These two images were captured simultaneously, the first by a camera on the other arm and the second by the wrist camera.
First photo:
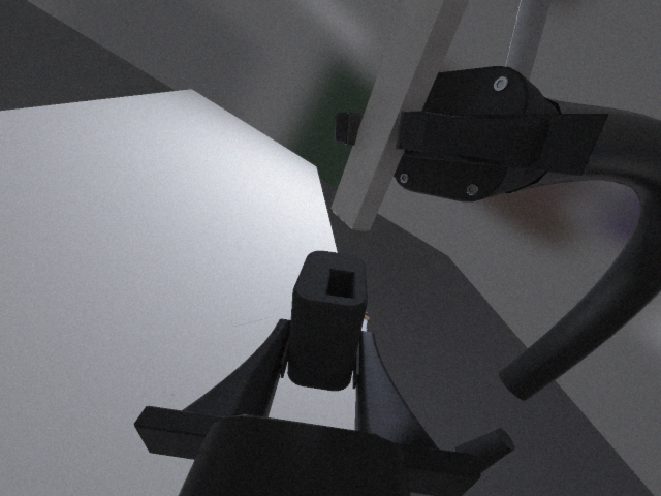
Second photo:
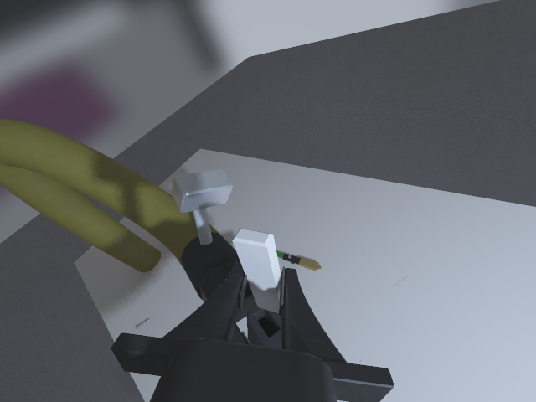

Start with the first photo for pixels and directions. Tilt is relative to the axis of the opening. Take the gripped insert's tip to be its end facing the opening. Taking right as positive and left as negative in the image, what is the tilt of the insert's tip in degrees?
-12°
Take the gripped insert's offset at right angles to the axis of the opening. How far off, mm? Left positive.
1 mm
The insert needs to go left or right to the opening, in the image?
Right
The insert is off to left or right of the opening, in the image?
Left
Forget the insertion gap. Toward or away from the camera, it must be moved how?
Toward the camera
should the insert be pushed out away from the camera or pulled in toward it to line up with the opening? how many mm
pulled in toward the camera, 4 mm
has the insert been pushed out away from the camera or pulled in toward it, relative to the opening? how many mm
pushed out away from the camera, 4 mm
